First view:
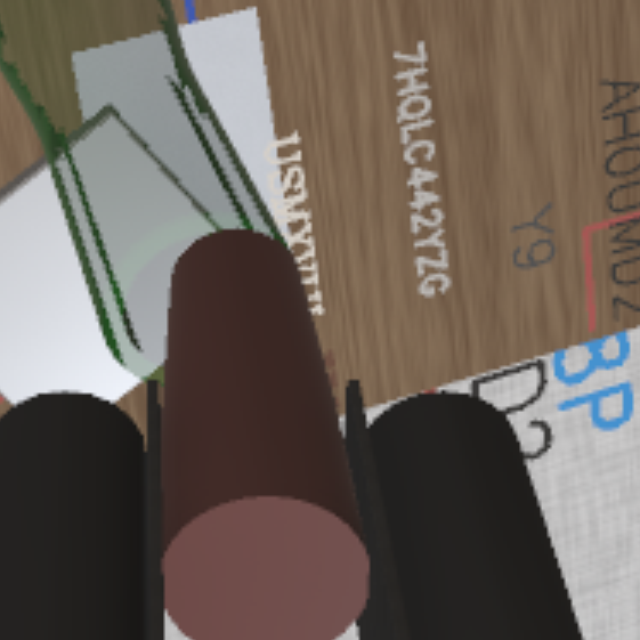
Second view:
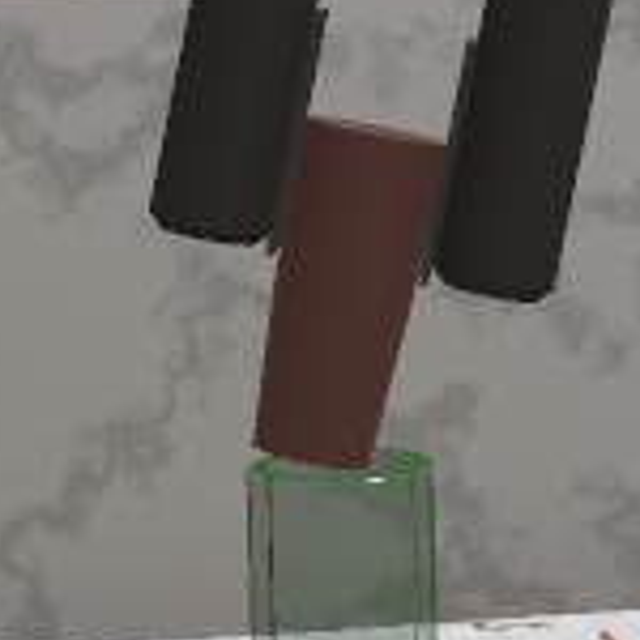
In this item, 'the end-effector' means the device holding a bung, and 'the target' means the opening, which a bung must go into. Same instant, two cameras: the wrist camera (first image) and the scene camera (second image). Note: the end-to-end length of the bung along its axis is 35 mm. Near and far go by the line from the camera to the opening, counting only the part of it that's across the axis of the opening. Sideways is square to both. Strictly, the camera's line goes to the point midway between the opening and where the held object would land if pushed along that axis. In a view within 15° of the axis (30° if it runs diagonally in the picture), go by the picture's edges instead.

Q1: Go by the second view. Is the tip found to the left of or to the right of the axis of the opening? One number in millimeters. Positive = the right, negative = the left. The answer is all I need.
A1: -3

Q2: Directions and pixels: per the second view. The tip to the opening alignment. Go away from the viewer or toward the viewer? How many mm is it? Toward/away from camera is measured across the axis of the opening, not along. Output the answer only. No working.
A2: away, 3 mm

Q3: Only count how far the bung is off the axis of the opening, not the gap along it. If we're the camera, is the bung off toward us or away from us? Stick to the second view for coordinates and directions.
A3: toward us

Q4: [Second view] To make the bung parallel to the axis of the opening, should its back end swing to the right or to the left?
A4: left
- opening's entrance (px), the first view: (202, 303)
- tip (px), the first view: (236, 284)
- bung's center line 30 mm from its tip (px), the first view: (259, 525)
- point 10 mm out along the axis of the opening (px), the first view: (230, 369)
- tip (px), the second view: (310, 454)
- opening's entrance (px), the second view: (339, 463)
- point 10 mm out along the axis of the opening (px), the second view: (337, 370)
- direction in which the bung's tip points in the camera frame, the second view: [-0.20, 0.98, 0.00]
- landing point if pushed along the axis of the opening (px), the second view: (311, 468)
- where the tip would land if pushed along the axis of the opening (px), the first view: (231, 274)

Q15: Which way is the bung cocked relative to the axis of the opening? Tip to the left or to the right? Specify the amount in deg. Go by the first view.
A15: right, 12°

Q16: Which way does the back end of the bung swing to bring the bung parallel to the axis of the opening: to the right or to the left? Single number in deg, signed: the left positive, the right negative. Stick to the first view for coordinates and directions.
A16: -12
